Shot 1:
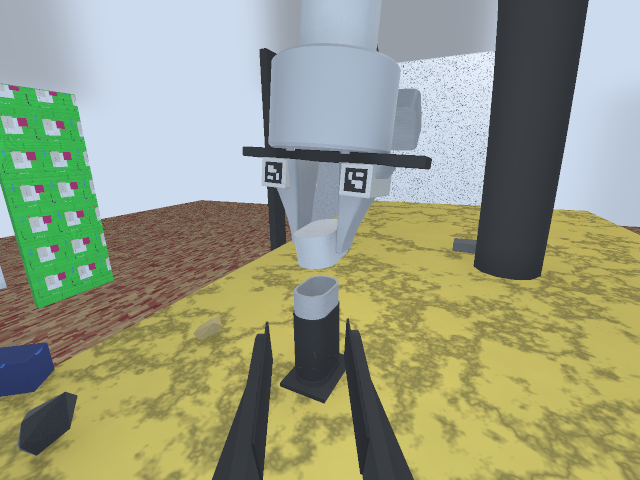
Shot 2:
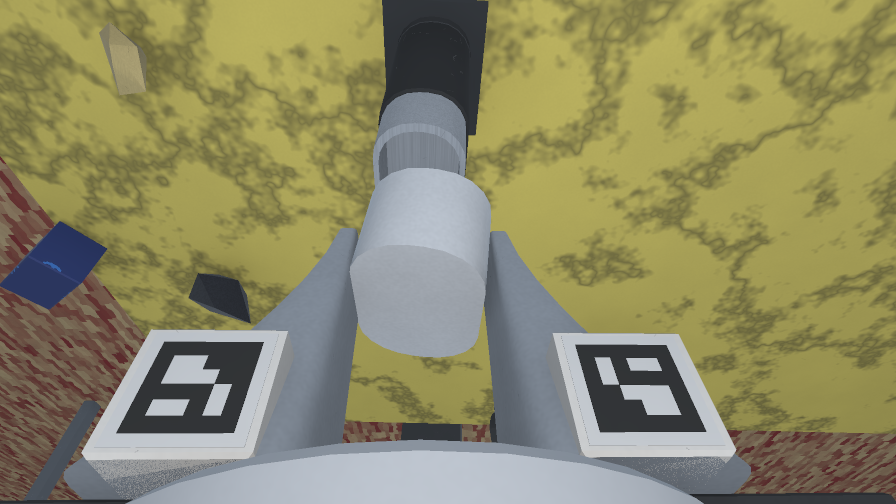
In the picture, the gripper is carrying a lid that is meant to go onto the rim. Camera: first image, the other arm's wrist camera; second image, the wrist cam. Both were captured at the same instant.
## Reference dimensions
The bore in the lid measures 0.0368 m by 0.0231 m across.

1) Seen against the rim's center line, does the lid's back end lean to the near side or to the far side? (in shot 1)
near side
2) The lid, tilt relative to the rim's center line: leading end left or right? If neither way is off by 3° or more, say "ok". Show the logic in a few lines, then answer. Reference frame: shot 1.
Leading end at (323, 256)
10 mm back along its center line: (322, 242)
If it were straight, that would be at (323, 241)
The difference has a component of 1.7 px left
At about 1.57 px/mm, that's 1.7 / 1.57 = 1.1 mm
Its back end leans asin(1.1 / 10) = 6° that way, so its leading end points right
Answer: right
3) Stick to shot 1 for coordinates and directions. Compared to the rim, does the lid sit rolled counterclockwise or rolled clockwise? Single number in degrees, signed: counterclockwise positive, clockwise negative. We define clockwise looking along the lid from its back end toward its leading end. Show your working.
Across its leading end, its midline runs from (307, 255) to (341, 258)
Matched to the rim, that would run from (307, 255) to (341, 258)
So it's rolled about 0°
Answer: 0
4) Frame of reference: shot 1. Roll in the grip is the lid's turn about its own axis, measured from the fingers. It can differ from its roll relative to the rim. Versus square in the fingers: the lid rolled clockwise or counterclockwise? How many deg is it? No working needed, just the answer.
1° counterclockwise
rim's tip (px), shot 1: (316, 285)
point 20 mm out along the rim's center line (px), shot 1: (316, 257)
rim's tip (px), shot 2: (419, 187)
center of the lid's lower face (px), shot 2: (430, 235)
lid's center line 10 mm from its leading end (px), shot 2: (424, 270)
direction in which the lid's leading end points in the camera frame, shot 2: [0.11, -0.77, 0.63]
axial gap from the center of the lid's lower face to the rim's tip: 20.1 mm
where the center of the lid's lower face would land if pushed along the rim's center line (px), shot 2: (435, 180)
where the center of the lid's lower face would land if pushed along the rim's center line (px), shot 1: (324, 285)
